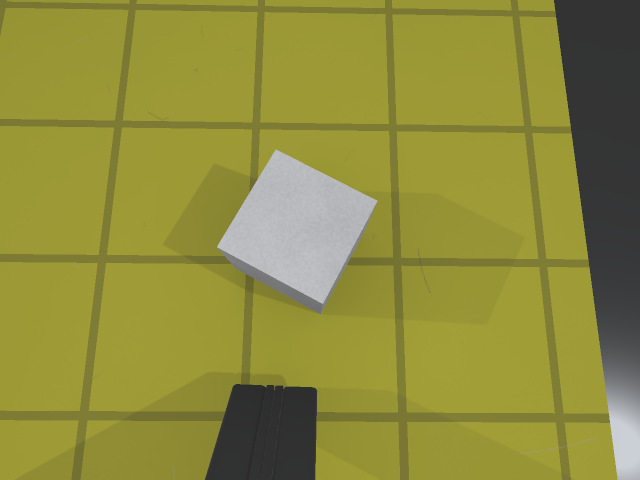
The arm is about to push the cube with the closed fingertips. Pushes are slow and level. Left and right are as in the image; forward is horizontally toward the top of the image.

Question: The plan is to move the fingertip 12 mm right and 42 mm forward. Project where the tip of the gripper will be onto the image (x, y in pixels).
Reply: (318, 260)

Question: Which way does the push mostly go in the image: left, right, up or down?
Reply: up

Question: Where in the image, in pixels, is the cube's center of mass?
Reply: (299, 237)

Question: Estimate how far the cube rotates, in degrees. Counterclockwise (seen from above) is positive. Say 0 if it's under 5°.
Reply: 29
